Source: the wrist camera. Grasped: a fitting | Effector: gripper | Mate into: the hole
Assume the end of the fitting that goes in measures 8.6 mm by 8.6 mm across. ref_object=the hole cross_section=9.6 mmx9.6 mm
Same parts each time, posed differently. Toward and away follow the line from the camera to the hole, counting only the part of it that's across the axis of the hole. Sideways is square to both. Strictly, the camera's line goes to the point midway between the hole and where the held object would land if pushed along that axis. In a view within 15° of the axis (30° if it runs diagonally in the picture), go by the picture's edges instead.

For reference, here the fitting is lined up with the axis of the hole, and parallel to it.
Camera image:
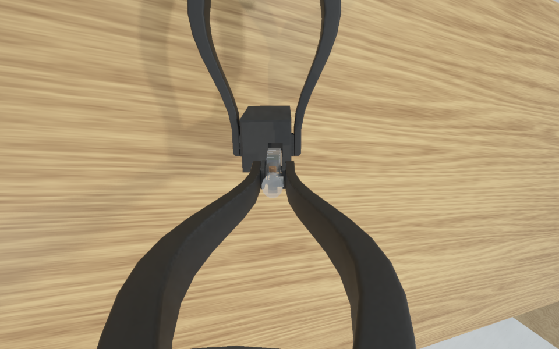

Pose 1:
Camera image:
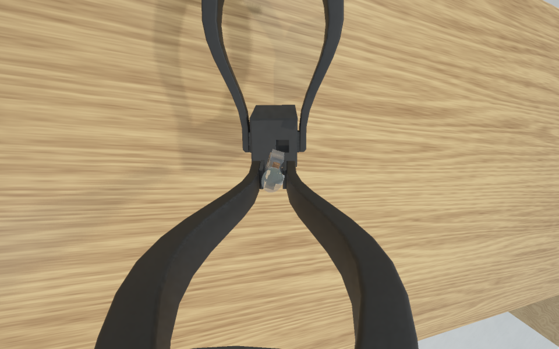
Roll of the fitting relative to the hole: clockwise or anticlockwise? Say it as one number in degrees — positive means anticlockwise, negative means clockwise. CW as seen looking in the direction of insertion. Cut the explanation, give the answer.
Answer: -17
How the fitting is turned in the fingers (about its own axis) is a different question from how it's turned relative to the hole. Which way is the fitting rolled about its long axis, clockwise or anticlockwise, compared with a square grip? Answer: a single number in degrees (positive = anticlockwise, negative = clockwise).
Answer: -17
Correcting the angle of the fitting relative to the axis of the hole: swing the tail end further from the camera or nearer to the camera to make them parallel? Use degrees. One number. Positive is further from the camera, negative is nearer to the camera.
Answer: 8
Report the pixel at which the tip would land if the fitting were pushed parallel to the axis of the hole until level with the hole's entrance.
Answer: (276, 146)
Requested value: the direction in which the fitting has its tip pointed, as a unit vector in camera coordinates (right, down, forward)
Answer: [0.02, -0.26, 0.96]

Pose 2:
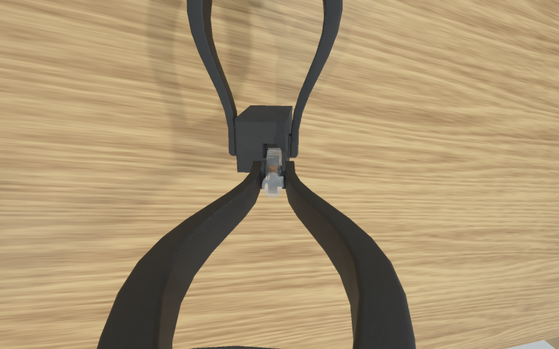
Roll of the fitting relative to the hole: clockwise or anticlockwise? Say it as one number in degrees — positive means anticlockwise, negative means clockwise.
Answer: 1
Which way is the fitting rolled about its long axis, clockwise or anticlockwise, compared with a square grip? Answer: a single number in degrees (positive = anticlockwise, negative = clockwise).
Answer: 0
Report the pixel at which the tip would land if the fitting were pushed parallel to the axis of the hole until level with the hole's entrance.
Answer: (276, 152)
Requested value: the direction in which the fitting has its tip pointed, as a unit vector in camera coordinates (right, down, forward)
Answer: [0.01, -0.38, 0.92]

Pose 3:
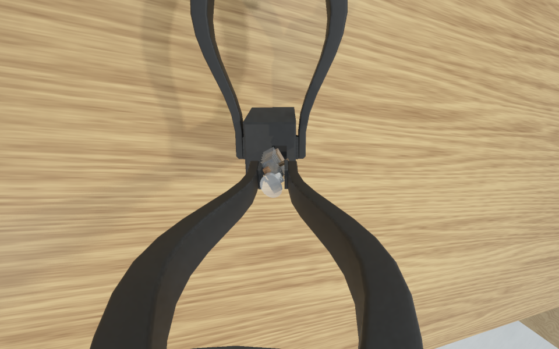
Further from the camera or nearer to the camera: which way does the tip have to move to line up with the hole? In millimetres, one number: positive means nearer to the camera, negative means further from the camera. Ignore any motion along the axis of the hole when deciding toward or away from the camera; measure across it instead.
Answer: -0.2
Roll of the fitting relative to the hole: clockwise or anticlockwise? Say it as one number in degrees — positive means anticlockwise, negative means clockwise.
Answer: 29
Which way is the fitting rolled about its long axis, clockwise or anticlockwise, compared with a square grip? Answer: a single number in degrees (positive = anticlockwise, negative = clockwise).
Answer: 29
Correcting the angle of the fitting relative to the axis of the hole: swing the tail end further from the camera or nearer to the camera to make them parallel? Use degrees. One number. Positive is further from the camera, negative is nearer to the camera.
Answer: 0
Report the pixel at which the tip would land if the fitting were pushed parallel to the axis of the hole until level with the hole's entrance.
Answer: (275, 152)
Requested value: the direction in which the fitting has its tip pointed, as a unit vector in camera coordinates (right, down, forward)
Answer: [0.03, -0.38, 0.92]
